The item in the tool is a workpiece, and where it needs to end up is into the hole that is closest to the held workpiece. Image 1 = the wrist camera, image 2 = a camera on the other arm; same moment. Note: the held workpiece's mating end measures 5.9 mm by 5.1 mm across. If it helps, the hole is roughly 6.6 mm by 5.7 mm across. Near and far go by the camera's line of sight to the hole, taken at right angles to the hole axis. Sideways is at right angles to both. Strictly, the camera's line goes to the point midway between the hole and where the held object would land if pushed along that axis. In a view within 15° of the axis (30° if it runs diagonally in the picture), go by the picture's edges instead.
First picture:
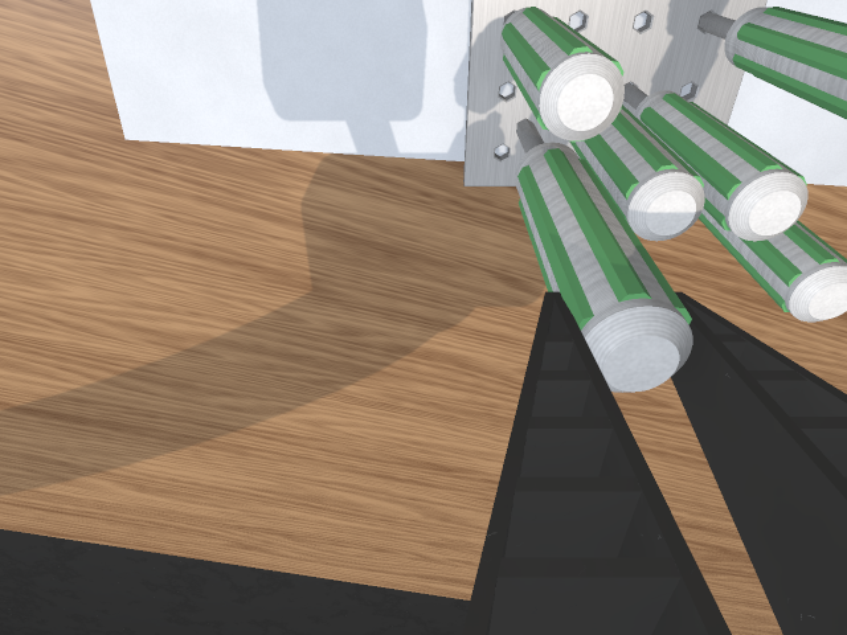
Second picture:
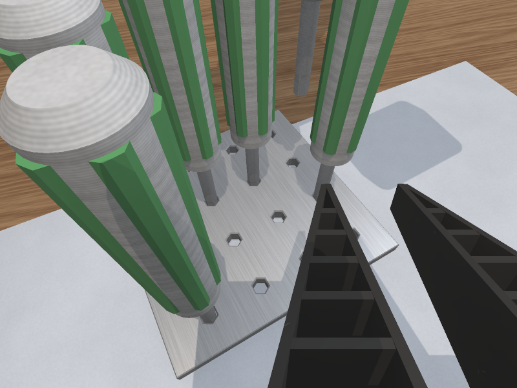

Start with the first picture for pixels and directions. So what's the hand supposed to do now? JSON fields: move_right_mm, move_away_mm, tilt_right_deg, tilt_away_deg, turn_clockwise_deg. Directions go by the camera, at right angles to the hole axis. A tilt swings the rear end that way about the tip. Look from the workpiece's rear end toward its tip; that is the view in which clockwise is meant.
{"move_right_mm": 0.0, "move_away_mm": -0.1, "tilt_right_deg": 0, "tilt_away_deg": 0, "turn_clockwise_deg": 0}
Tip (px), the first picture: (524, 127)
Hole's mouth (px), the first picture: (507, 91)
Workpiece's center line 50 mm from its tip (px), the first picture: (556, 191)
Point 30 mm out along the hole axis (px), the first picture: (518, 114)
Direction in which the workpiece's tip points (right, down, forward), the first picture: [0.00, -0.58, 0.81]
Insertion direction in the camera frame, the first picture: [0.00, -0.58, 0.81]
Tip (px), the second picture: (300, 92)
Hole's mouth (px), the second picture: (292, 162)
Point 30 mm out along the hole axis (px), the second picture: (297, 118)
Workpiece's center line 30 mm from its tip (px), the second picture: (309, 15)
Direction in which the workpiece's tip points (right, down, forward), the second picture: [0.03, 0.55, 0.83]
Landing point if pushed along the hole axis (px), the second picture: (292, 162)
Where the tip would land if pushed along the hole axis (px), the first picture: (507, 92)
